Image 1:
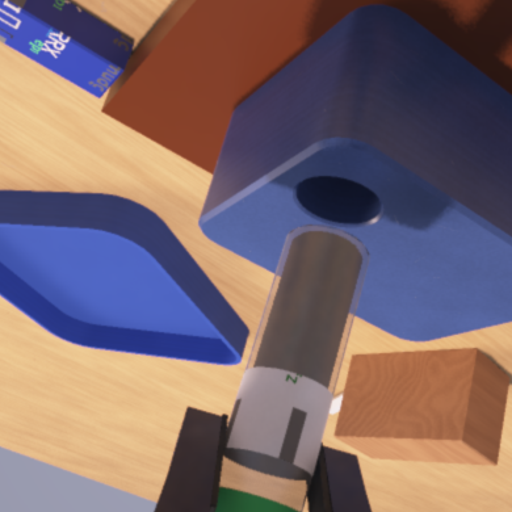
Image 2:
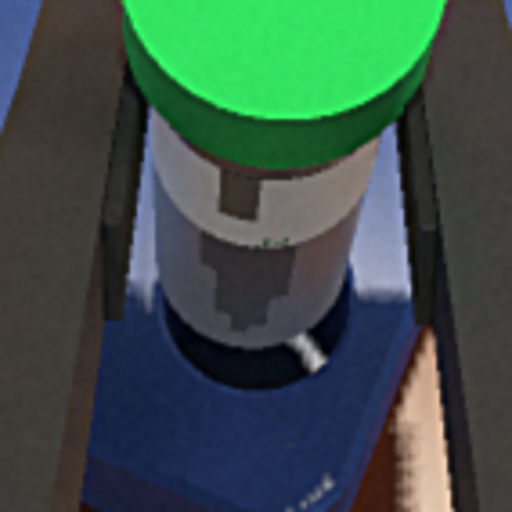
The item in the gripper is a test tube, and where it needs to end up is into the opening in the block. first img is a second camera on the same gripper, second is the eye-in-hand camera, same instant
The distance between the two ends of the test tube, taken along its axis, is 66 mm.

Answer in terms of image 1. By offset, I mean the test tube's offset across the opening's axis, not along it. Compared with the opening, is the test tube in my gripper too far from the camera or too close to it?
It's too far from the camera.
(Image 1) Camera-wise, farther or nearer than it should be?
Farther
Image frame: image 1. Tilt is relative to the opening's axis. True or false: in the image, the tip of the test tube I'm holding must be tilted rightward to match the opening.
False
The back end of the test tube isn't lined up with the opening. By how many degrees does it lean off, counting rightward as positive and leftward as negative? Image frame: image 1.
-2°
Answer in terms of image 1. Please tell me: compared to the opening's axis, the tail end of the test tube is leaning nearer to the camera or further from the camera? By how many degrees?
0°
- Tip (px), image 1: (328, 245)
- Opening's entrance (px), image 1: (337, 203)
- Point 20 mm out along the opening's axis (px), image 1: (316, 285)
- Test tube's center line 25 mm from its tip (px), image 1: (297, 352)
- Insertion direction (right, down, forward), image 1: [0.25, -0.91, 0.34]
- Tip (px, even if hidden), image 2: (250, 253)
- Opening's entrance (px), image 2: (256, 293)
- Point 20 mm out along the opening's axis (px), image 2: (256, 232)
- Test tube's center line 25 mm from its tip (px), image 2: (260, 166)
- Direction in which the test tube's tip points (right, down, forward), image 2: [-0.03, 0.51, 0.86]
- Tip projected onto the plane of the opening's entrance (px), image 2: (251, 282)
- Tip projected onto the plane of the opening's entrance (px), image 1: (338, 206)
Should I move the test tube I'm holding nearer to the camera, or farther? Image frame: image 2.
I should move it nearer.
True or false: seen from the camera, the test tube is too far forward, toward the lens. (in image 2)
False
